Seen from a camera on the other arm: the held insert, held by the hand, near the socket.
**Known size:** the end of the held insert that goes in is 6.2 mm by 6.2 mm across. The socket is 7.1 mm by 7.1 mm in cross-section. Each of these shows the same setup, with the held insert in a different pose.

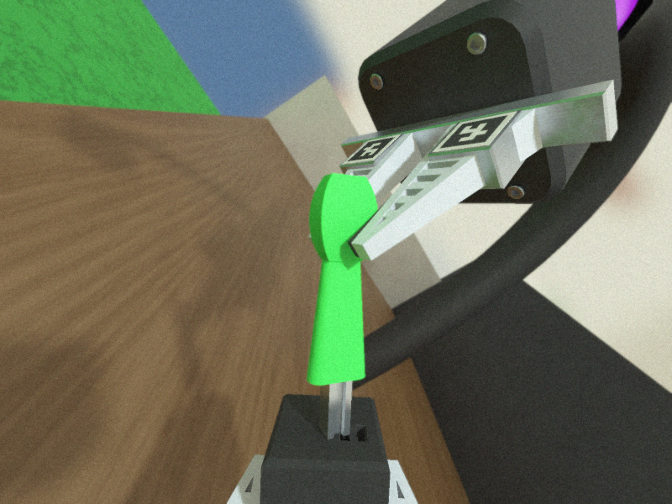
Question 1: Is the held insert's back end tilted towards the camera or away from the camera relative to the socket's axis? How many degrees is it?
0°

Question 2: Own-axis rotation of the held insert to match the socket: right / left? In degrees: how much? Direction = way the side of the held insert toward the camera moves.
left, 24°
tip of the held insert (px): (333, 430)

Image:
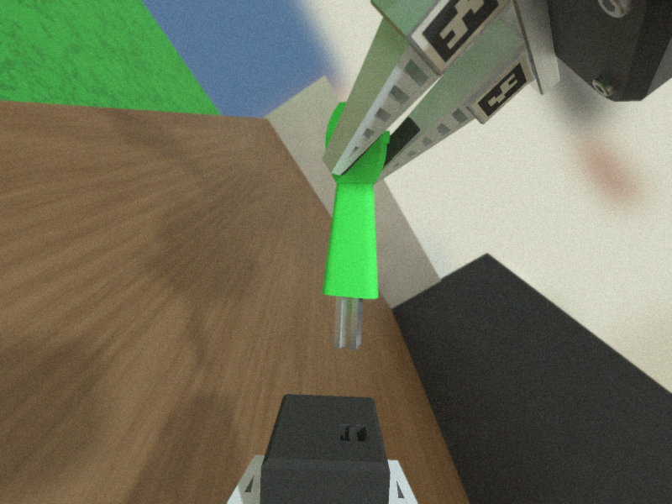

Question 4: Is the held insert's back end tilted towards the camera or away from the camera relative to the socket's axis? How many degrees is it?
0°

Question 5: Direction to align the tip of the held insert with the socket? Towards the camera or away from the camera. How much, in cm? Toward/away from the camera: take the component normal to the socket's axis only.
towards, 0.78 cm

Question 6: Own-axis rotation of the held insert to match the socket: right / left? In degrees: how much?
right, 16°
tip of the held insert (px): (347, 346)

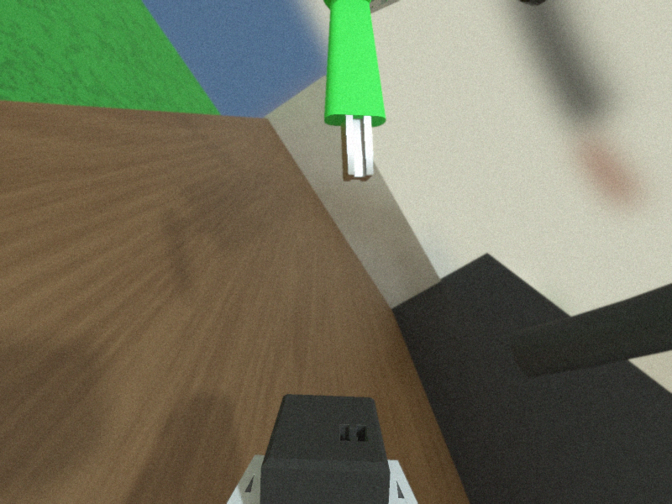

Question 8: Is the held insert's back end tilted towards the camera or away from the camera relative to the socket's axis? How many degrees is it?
away, 7°

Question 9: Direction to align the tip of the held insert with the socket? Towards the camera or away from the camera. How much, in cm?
away, 0.03 cm

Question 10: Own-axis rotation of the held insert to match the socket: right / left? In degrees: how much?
left, 11°
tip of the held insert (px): (357, 178)

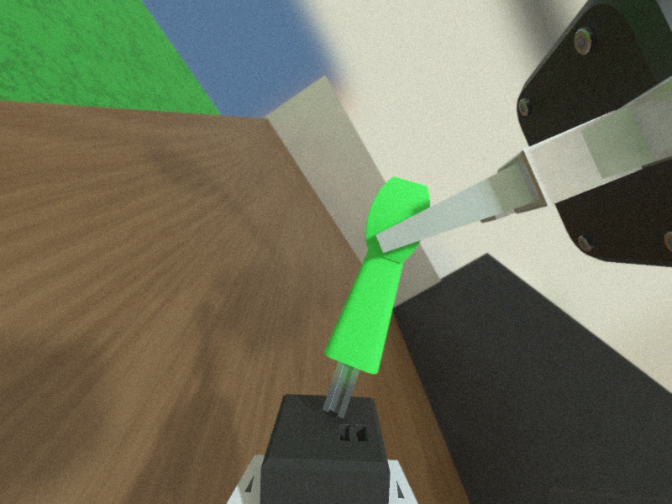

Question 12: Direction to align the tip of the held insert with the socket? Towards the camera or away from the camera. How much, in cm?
towards, 0.66 cm

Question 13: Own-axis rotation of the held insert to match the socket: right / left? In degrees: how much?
right, 11°
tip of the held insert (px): (334, 409)

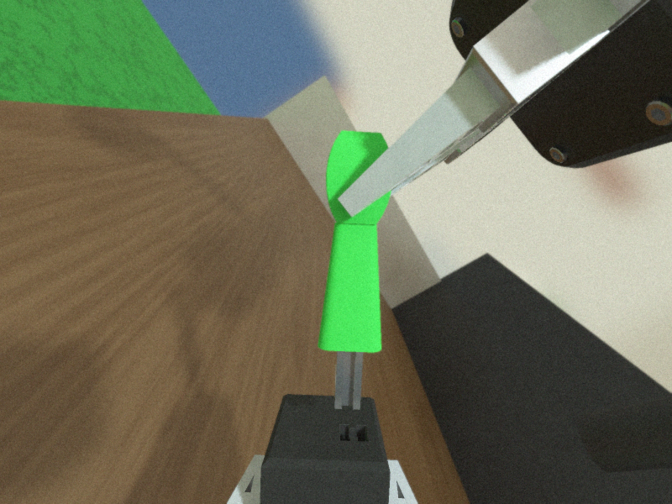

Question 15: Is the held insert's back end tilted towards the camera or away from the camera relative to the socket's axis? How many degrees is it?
towards, 1°

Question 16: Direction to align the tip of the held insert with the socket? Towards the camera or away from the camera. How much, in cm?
away, 0.31 cm

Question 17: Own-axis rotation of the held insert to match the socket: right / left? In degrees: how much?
left, 1°
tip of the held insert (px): (346, 403)

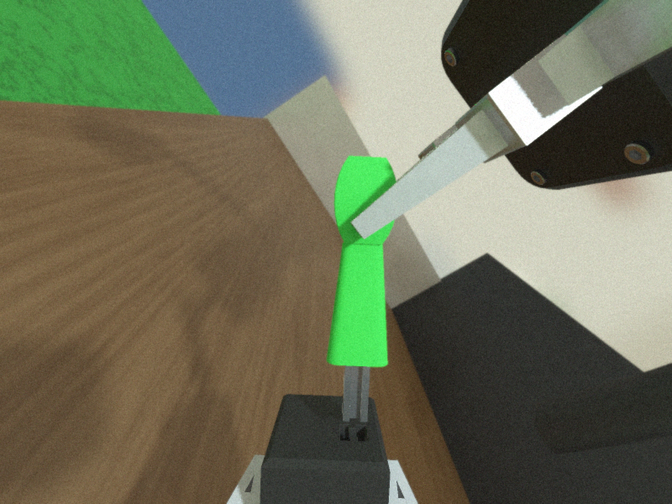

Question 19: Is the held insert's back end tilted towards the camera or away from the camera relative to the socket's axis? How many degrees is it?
0°

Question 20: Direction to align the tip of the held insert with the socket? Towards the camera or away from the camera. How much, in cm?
0.00 cm

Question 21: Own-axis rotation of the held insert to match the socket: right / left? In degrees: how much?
0°
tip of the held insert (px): (354, 415)
